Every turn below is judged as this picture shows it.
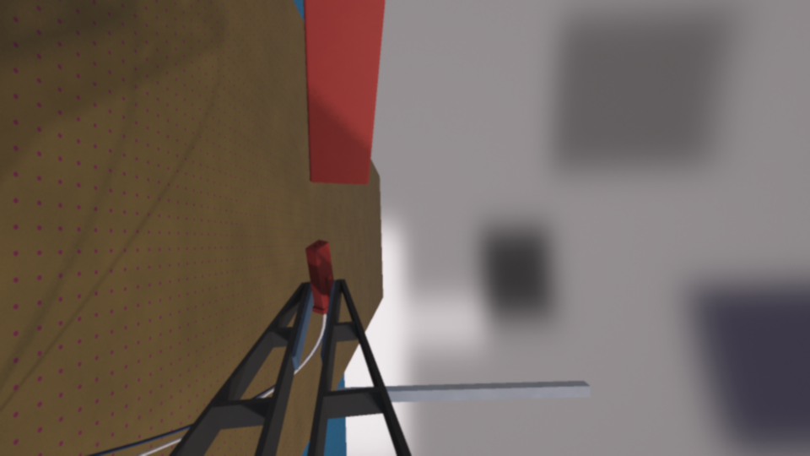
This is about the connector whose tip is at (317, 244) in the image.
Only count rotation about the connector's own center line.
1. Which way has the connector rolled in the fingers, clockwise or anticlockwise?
Clockwise
